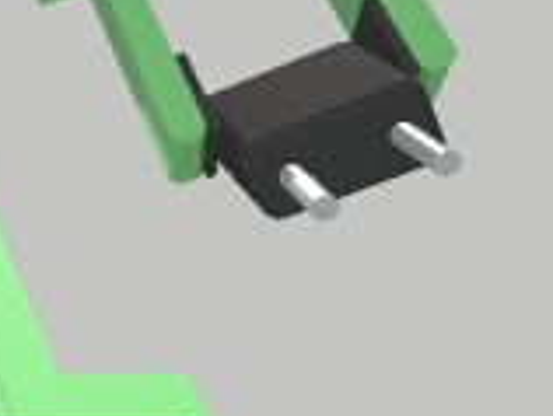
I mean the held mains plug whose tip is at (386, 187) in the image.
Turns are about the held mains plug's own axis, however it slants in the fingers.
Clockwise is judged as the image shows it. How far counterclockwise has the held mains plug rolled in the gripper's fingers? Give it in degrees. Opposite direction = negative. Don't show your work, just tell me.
6.0
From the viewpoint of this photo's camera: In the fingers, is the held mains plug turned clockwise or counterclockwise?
Counterclockwise
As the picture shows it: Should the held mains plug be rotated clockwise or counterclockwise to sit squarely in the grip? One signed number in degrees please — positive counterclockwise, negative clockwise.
-6.0
